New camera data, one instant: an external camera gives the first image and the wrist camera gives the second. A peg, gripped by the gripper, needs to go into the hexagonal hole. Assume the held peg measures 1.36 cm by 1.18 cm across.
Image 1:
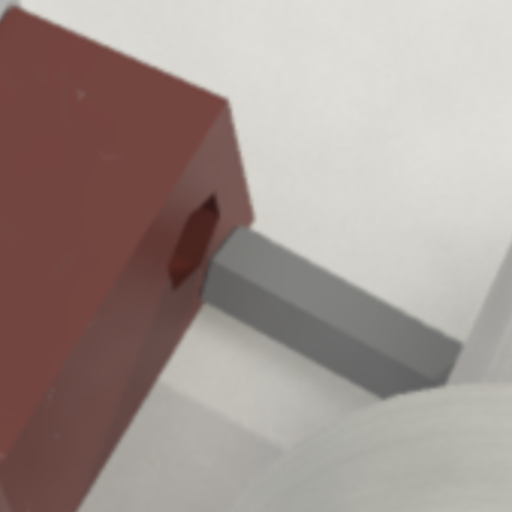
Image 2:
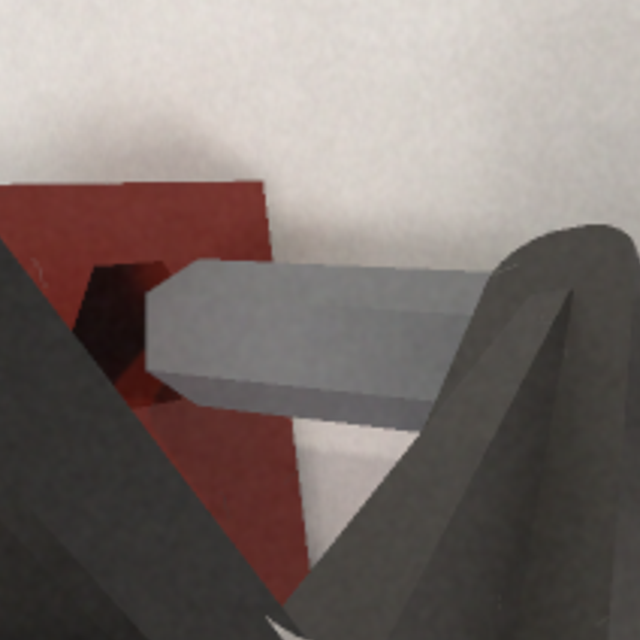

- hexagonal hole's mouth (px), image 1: [194, 241]
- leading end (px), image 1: [222, 262]
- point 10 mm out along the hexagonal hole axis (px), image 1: [256, 269]
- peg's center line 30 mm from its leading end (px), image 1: [402, 359]
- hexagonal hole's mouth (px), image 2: [139, 335]
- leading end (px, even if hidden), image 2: [191, 332]
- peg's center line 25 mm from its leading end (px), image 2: [393, 349]
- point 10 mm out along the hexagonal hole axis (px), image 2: [211, 333]
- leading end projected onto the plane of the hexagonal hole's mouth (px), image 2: [161, 332]
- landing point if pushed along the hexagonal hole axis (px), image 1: [196, 250]

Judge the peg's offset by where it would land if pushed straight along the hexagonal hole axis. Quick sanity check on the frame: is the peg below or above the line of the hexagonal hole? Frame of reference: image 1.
Below

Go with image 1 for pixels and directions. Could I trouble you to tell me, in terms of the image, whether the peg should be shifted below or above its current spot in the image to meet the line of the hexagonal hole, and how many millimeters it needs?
Above, 0.9 mm

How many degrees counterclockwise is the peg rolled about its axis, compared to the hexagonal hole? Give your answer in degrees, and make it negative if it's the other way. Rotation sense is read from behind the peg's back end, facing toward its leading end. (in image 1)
+24

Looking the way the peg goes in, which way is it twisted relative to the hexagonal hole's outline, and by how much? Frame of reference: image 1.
Counterclockwise, 24°

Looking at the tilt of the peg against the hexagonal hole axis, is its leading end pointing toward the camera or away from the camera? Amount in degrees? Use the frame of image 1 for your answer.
away, 1 degree

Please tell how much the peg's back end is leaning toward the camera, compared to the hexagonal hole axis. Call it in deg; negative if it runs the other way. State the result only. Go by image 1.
+1

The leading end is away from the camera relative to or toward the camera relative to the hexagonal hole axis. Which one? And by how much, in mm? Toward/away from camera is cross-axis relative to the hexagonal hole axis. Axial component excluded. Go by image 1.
away, 2.4 mm

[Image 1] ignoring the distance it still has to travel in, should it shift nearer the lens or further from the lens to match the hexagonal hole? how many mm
nearer the lens, 2.4 mm

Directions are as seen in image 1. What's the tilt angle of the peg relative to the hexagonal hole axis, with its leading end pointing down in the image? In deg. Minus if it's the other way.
-4

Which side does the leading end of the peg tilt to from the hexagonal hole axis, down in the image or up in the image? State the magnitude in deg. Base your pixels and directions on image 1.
up, 4 degrees

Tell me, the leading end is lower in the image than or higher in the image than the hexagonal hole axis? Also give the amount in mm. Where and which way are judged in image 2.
higher, 0.2 mm
